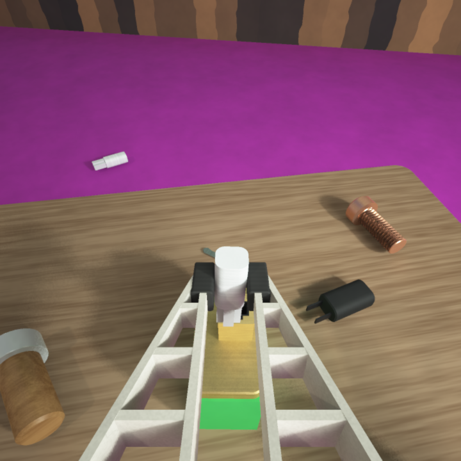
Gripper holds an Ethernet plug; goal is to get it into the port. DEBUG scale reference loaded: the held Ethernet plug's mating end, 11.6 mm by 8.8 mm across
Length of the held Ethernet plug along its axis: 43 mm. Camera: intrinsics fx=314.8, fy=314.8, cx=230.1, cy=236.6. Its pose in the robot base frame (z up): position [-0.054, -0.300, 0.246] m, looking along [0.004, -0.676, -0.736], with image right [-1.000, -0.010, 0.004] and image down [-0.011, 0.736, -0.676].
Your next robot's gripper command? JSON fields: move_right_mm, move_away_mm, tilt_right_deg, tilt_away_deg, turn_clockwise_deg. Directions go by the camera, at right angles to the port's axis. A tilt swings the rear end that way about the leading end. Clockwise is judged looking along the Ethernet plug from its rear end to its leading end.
{"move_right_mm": 3.9, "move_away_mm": 10.4, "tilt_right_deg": -2, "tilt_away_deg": -4, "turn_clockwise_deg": 0}

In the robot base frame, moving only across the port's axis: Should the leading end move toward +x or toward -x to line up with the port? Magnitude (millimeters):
4.0 mm -x

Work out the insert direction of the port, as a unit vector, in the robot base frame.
[0.00, 0.00, -1.00]

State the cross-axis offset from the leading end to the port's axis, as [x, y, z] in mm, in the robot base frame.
[-4.0, -10.3, 0.0]

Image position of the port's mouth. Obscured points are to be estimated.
x=235, y=308

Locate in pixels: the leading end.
x=228, y=316

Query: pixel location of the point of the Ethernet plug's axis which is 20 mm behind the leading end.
x=229, y=292

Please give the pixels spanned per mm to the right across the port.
1.8

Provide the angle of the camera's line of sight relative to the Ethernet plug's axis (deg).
33

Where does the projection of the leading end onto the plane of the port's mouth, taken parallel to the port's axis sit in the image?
x=228, y=325

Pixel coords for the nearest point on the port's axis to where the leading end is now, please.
x=236, y=298

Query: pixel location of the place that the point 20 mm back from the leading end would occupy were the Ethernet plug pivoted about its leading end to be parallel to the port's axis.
x=228, y=295
